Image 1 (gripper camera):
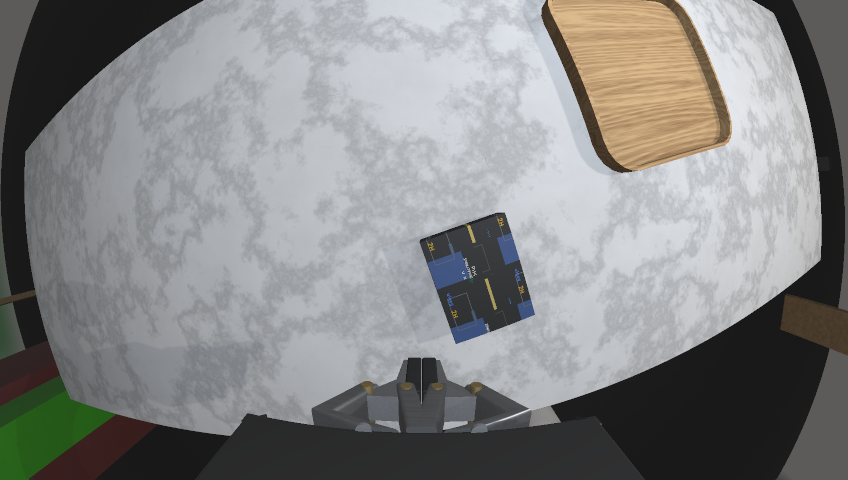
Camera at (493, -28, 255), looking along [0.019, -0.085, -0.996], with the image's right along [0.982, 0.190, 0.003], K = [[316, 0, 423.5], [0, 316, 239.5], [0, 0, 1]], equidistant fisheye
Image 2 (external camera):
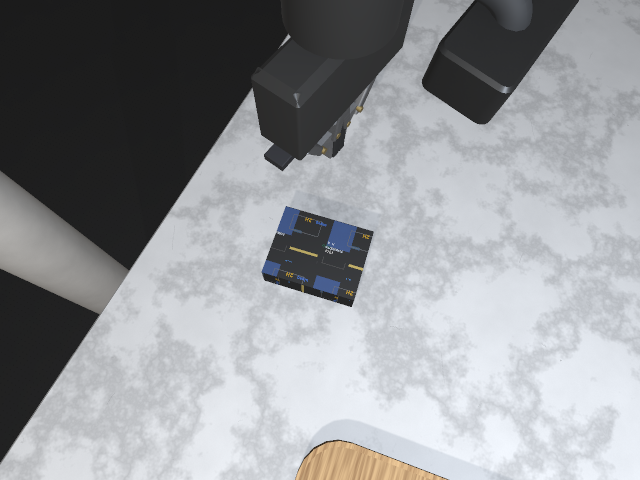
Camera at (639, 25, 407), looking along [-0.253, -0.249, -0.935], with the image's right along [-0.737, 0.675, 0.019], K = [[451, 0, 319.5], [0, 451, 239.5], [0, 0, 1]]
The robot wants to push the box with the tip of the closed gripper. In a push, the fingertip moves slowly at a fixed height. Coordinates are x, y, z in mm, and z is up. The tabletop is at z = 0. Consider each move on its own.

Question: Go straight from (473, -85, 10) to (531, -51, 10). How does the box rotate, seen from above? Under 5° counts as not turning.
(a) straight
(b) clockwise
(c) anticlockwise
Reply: b

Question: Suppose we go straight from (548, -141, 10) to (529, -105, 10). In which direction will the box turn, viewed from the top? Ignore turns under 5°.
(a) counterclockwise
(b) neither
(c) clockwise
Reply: c

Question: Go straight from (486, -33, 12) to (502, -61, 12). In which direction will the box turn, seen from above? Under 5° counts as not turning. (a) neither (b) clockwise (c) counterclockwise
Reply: c

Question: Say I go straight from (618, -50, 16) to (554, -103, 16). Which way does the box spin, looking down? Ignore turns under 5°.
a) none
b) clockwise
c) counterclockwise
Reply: b

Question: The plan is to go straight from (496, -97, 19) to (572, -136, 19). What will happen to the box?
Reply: It slides, and turns counterclockwise by about 20° (seen from above).

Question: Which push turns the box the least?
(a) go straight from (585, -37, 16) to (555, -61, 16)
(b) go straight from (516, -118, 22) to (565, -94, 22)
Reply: (a)

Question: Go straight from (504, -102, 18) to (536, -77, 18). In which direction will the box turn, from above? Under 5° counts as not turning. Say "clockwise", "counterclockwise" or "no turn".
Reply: no turn
